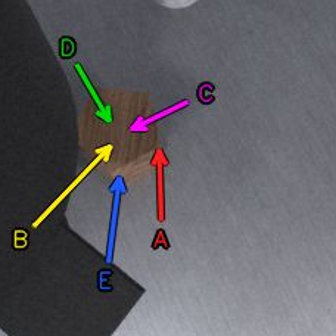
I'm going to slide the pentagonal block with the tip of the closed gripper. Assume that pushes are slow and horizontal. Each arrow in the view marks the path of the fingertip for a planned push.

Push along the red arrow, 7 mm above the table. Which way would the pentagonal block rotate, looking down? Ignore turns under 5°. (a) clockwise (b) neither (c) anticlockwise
c
